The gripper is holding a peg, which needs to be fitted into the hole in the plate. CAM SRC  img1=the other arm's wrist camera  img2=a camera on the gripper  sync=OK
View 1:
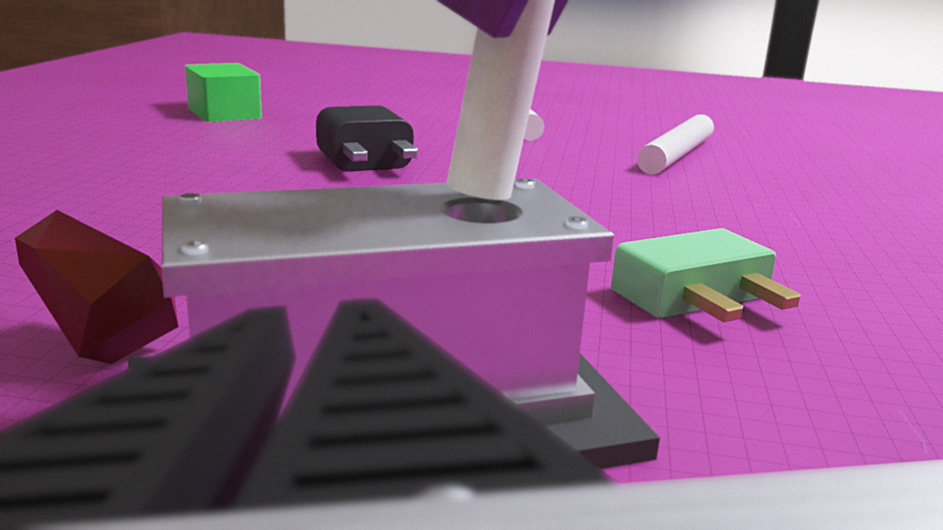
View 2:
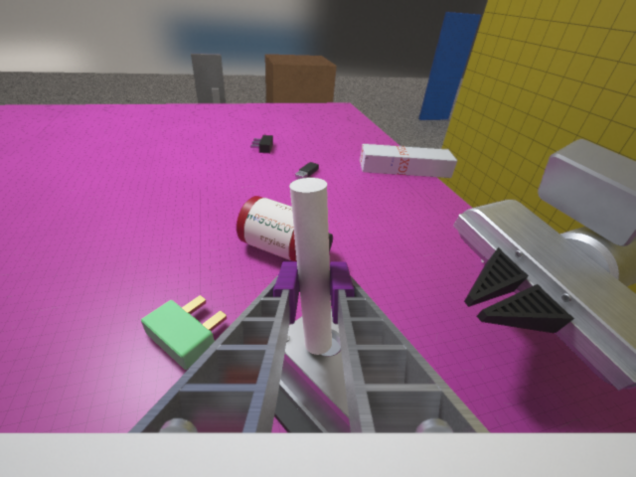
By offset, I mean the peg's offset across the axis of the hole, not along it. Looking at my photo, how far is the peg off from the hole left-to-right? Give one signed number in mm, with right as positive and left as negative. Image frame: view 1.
-0.8 mm
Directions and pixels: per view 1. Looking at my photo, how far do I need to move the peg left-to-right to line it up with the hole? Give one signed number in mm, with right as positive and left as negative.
+0.8 mm
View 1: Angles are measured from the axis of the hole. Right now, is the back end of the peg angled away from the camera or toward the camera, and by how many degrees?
Away from the camera, 3 degrees
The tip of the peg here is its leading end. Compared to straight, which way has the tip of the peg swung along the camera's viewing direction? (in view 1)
Toward the camera
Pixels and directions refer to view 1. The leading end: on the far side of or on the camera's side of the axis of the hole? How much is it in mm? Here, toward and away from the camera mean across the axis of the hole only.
far side, 5.6 mm
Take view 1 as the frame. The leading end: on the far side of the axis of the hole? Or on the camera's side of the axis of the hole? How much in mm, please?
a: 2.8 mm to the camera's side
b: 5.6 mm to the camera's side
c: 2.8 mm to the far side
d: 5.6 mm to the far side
d
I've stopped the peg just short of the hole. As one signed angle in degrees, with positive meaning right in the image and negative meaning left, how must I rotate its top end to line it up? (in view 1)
-8°
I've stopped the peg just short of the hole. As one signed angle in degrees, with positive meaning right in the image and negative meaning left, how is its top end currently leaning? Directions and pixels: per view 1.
8°
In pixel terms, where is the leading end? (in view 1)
(478, 189)
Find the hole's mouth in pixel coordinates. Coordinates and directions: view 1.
(481, 209)
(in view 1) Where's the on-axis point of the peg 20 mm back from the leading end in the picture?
(498, 95)
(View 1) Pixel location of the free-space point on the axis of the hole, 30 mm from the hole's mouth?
(490, 62)
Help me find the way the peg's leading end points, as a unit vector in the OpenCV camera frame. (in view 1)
[-0.20, 0.93, 0.31]
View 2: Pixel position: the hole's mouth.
(327, 341)
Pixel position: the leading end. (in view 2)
(318, 343)
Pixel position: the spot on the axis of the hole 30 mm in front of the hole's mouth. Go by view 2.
(332, 303)
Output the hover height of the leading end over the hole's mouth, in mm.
2.7 mm
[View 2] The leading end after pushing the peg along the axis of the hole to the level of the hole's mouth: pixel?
(318, 346)
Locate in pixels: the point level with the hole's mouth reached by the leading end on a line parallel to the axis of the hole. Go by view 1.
(478, 201)
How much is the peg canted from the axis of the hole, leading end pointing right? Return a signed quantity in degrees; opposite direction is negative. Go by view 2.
7
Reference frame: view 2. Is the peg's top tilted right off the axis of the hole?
no
